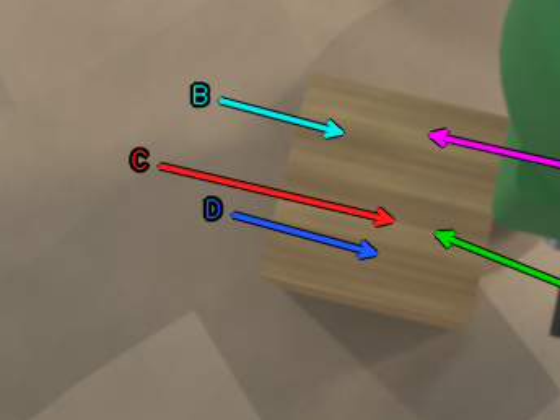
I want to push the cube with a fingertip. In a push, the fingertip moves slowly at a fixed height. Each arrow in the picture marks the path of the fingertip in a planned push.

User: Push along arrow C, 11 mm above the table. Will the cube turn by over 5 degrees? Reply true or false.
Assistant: false

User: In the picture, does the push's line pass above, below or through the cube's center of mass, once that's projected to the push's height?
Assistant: Through it

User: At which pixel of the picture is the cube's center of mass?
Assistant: (387, 211)

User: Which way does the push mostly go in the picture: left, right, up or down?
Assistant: right

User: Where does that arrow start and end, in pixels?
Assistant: From (160, 166) to (390, 220)
